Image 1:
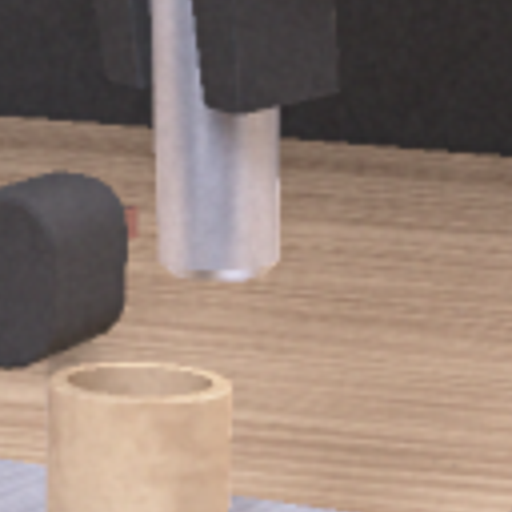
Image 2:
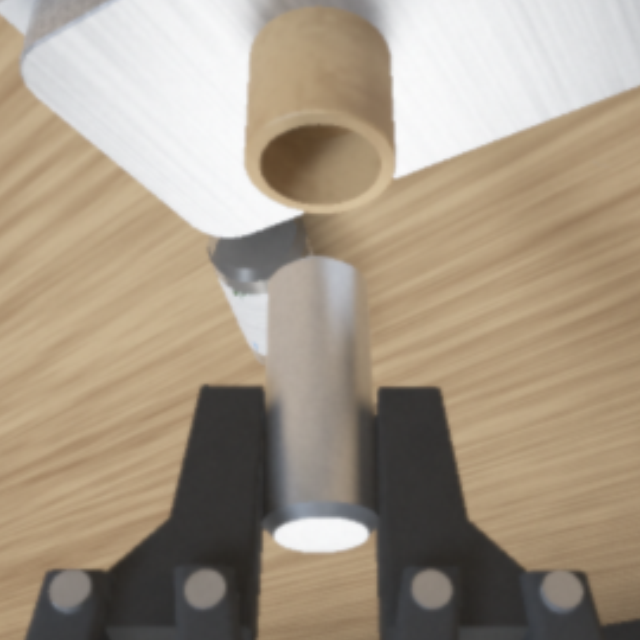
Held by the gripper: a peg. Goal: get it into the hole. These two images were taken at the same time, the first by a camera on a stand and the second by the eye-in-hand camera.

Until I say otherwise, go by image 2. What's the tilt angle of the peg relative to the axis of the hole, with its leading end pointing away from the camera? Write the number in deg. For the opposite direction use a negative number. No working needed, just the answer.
3
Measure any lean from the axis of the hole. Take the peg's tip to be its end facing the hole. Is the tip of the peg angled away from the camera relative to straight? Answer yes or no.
yes
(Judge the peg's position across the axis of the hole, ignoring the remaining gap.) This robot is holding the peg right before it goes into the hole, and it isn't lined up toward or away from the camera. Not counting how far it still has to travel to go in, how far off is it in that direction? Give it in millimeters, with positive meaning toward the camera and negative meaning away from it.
-11.2 mm
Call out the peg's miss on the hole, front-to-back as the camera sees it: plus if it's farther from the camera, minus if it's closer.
+11.2 mm
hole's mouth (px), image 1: x=140, y=381
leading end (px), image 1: x=219, y=271
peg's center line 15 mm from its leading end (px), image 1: x=216, y=154
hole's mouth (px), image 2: x=320, y=167
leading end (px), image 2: x=317, y=280
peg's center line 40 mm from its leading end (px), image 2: x=321, y=522
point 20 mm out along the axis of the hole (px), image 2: x=320, y=275
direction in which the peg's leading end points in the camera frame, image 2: [-0.03, -0.85, 0.52]
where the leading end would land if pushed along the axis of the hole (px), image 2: x=318, y=212
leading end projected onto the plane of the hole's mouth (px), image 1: x=216, y=374
